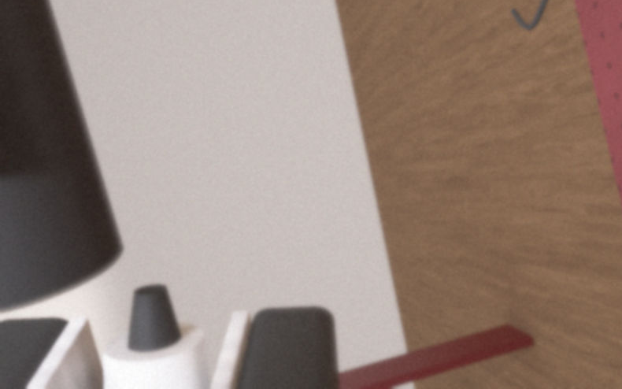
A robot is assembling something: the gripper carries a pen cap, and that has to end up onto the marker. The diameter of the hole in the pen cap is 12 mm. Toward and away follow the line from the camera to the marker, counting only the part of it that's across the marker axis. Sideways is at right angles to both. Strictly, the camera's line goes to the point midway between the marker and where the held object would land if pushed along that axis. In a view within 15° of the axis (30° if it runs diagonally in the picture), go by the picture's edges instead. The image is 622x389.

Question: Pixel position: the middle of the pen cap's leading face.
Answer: (39, 275)
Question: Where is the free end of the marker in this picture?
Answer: (150, 289)
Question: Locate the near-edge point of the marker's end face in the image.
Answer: (152, 294)
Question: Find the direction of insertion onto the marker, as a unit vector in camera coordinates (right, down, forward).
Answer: [0.04, 0.99, 0.12]
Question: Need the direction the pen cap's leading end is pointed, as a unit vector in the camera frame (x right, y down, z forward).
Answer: [0.17, 0.95, 0.24]
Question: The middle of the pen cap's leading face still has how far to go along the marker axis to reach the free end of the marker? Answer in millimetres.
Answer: 4.5 mm
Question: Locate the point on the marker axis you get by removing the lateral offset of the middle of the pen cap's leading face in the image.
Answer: (146, 247)
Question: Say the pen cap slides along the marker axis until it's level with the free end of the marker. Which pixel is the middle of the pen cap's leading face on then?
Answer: (44, 323)
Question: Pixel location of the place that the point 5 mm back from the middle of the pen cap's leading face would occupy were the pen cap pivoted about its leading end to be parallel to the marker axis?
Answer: (33, 222)
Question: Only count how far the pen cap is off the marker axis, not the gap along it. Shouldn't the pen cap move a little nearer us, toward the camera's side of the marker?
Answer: No
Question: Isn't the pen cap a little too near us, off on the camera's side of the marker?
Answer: Yes
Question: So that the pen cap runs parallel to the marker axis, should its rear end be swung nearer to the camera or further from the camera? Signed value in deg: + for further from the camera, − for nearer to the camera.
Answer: 3
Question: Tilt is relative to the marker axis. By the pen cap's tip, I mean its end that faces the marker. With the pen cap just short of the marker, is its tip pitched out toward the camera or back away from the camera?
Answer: Back away from the camera
